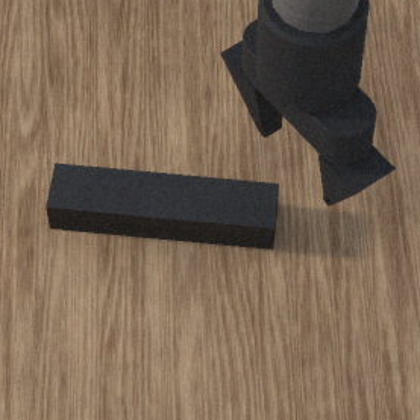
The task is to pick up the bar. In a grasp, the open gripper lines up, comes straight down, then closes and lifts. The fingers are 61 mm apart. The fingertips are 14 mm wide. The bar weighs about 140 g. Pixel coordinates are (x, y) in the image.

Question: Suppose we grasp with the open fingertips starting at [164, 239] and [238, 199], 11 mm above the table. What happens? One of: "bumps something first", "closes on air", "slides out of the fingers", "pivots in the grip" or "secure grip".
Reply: bumps something first
